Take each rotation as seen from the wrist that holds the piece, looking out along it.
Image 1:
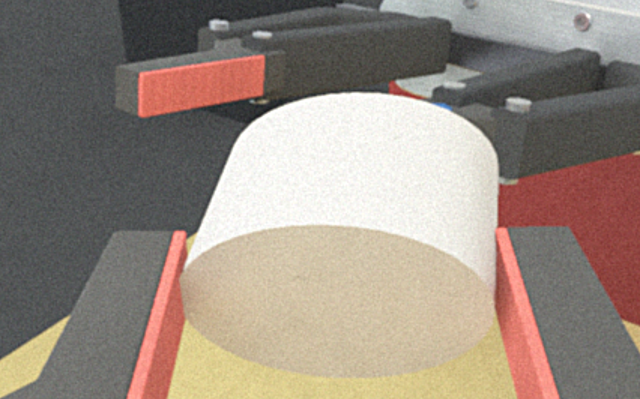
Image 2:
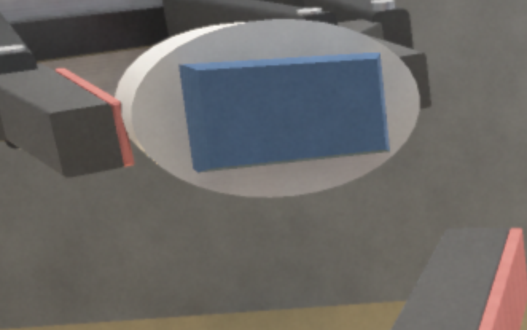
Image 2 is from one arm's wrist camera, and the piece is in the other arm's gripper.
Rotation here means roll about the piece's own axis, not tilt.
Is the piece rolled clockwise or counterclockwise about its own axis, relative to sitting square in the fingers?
Counterclockwise
